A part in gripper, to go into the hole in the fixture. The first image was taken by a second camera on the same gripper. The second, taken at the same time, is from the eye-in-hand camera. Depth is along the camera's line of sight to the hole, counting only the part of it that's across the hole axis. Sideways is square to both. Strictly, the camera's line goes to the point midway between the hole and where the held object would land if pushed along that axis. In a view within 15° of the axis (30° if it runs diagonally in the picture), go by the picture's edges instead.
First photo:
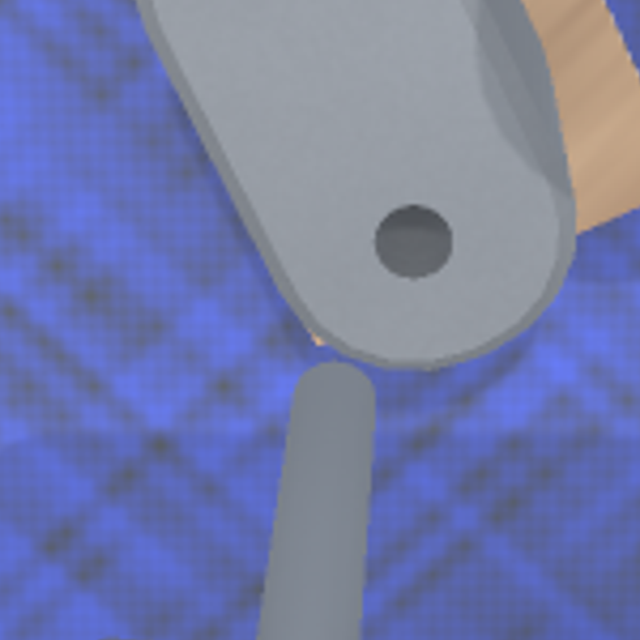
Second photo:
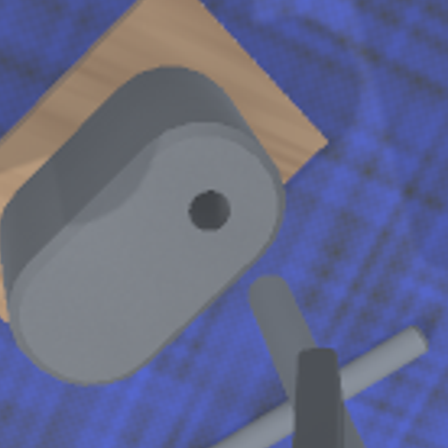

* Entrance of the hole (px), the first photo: (413, 242)
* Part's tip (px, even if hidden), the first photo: (335, 395)
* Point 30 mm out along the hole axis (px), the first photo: (416, 448)
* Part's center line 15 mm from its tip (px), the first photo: (322, 509)
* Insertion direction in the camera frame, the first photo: [-0.01, -0.23, 0.97]
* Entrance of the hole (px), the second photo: (209, 211)
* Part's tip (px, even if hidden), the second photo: (267, 291)
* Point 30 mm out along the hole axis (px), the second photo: (255, 300)
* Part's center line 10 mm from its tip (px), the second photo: (283, 327)
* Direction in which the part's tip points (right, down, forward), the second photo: [-0.20, -0.55, 0.81]
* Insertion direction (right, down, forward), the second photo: [-0.23, -0.53, 0.82]
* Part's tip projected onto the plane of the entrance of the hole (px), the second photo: (238, 238)
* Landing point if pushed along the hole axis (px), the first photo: (342, 274)

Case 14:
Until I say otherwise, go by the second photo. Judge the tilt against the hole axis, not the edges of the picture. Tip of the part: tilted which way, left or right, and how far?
2° to the right

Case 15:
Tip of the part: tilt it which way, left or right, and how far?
2° to the left

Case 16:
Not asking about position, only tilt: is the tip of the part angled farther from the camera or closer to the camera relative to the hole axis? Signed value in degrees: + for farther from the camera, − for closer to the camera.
-1

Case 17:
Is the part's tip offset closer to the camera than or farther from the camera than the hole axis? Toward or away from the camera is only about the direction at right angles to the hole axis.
Farther

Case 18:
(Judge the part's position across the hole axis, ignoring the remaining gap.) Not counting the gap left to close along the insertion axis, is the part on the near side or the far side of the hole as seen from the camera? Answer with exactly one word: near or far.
far
